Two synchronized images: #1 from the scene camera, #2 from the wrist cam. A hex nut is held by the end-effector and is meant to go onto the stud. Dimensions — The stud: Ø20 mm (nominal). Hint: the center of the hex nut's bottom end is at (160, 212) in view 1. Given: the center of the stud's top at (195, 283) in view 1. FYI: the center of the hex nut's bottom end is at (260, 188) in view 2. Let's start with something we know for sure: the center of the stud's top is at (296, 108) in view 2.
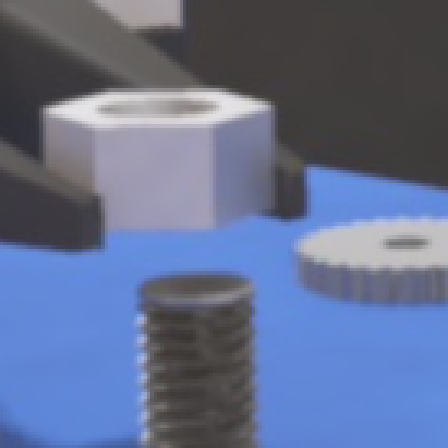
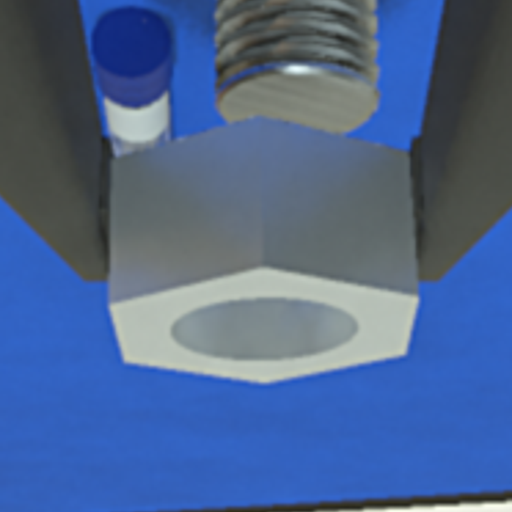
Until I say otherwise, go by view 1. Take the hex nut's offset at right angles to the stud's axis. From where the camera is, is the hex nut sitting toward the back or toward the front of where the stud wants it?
back

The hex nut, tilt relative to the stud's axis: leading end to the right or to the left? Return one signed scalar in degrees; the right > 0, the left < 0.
-1

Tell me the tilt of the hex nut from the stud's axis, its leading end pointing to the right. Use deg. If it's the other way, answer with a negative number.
-1

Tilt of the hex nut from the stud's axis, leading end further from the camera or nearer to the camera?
Nearer

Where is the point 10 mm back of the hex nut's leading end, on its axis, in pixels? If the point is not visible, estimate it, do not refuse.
(158, 151)

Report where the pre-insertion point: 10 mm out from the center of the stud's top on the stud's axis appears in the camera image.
(193, 223)

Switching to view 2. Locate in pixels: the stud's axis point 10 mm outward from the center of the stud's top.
(297, 186)

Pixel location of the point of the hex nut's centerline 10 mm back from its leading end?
(262, 271)

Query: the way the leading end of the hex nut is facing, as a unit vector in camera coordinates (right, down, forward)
[-0.02, -0.92, 0.39]

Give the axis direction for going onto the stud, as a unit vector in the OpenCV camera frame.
[0.00, -0.93, 0.36]

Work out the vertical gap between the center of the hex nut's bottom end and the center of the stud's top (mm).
11.8 mm

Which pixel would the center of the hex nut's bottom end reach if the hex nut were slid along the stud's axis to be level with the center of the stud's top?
(260, 95)

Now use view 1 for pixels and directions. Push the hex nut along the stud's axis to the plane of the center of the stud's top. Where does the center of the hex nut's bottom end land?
(162, 283)
